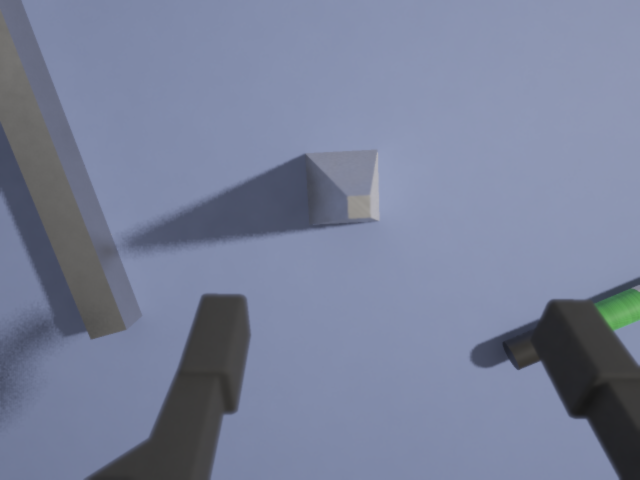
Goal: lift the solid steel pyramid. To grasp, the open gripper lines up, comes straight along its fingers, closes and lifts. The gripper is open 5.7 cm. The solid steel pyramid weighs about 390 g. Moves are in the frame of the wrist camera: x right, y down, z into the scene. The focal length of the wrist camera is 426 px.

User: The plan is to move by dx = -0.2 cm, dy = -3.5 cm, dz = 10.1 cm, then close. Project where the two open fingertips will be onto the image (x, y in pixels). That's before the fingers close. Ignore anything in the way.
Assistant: (283, 194) and (414, 196)

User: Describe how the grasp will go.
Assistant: It's held firmly, and lifts cleanly.

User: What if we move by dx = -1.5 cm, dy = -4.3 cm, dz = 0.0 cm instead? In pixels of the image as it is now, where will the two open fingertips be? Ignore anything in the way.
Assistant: (172, 96) and (461, 101)

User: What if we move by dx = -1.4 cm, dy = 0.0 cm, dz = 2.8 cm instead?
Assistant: (212, 297) and (429, 300)
